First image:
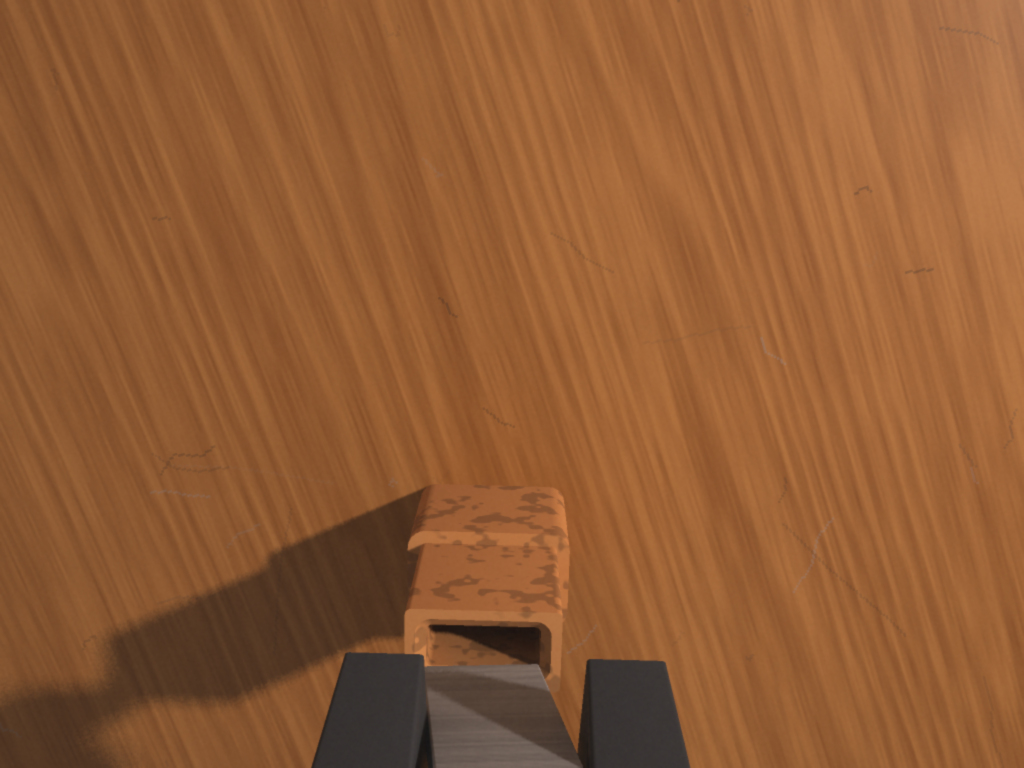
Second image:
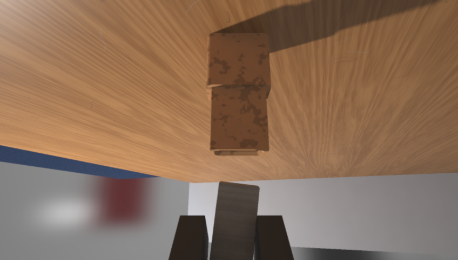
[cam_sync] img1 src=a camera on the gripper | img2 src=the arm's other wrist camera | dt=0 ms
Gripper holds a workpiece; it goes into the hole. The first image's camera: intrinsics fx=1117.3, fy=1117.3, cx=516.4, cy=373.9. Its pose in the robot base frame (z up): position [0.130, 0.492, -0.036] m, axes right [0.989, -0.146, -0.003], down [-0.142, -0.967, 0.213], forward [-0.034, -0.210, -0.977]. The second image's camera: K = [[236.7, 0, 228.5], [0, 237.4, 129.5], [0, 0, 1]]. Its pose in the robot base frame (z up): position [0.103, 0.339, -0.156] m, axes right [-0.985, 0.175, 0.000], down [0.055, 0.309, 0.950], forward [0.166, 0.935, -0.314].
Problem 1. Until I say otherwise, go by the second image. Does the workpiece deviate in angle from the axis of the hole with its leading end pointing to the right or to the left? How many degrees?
7 deg right
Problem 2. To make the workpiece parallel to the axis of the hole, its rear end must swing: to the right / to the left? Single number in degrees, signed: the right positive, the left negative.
7
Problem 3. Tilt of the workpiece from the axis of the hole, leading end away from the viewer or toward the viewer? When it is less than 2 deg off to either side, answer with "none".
toward
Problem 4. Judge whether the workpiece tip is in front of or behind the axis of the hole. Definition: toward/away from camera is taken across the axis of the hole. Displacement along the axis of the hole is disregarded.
behind
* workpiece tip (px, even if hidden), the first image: (480, 683)
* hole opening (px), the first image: (482, 651)
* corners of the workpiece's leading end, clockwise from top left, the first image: (424, 667), (535, 665), (534, 699), (424, 702)
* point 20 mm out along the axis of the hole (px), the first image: (477, 728)
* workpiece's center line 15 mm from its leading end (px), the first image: (491, 728)
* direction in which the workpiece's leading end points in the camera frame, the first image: [-0.12, -0.06, 0.99]
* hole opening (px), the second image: (238, 153)
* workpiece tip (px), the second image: (239, 183)
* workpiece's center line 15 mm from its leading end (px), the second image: (234, 226)
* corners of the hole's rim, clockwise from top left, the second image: (217, 151), (260, 151), (258, 154), (218, 154)
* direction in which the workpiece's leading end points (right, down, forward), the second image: [0.12, -0.98, 0.16]
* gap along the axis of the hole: 11 mm
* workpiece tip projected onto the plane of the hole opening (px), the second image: (238, 153)
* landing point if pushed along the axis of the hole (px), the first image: (483, 644)
